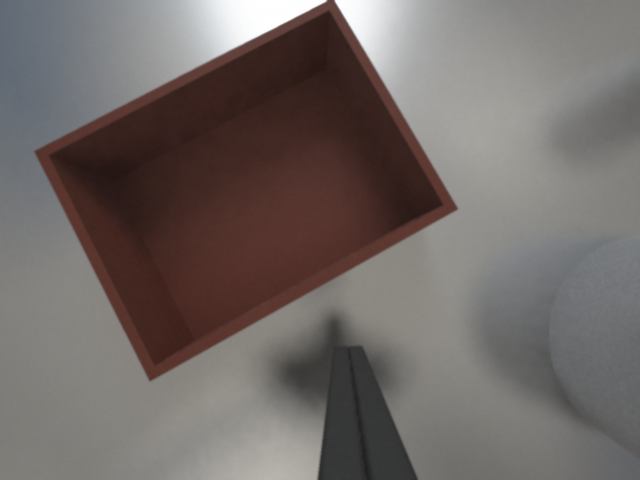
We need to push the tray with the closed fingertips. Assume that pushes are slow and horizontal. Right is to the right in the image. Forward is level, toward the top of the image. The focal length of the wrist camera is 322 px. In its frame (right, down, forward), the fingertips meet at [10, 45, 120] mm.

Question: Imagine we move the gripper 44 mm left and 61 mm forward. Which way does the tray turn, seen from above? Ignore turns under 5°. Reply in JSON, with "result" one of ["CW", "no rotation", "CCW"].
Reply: {"result": "CW"}

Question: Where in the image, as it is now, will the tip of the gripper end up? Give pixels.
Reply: [232, 197]

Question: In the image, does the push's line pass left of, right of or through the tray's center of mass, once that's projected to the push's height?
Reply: Left of it

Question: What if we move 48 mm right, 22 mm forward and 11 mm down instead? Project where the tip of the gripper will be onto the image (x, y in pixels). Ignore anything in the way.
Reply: [461, 296]
